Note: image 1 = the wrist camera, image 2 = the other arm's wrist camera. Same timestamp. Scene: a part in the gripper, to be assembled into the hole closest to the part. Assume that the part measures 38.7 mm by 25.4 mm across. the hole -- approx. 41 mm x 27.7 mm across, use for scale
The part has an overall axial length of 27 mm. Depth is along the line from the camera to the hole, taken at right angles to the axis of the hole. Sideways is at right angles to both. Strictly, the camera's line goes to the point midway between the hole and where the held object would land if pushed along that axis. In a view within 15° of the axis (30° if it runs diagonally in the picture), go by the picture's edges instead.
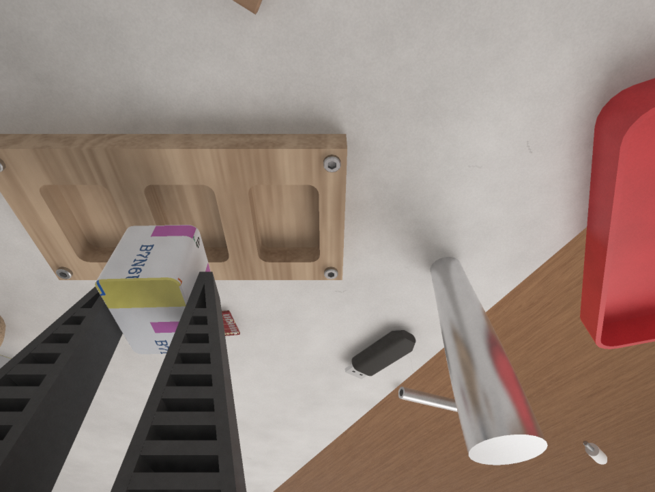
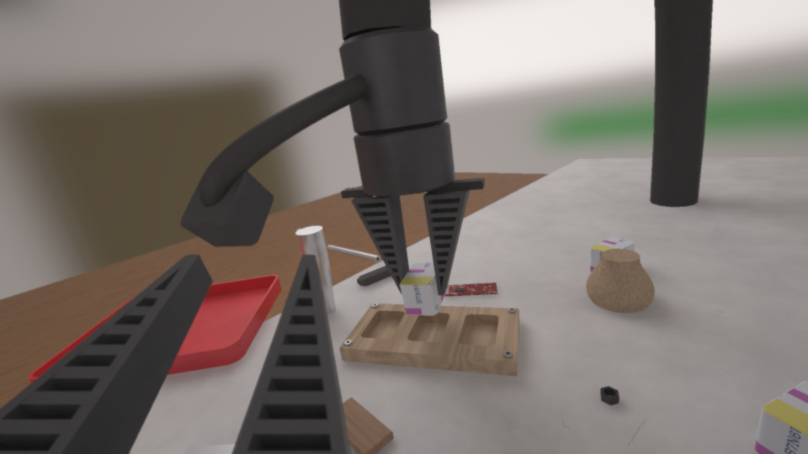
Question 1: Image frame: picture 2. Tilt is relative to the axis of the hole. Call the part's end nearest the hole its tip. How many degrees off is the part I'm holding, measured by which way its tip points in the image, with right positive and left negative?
2°
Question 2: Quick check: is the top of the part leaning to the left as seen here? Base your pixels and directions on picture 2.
Yes.
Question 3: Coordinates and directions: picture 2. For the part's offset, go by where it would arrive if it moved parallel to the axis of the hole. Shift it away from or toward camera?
Toward
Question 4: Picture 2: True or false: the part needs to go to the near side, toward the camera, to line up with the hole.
True
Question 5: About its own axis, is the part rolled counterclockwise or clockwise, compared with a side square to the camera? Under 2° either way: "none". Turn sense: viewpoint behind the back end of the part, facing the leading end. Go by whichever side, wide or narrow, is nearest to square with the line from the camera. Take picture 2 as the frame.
clockwise
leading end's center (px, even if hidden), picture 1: (175, 264)
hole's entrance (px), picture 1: (189, 226)
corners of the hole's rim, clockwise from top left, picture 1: (140, 184), (212, 184), (230, 262), (169, 262)
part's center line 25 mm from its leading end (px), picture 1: (155, 316)
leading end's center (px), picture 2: (426, 302)
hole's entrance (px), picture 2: (429, 326)
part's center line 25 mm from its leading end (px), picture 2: (421, 274)
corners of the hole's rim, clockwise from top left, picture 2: (420, 312), (450, 313), (440, 342), (406, 340)
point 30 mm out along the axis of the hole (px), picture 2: (424, 293)
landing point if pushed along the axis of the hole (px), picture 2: (430, 324)
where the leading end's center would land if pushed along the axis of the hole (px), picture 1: (190, 230)
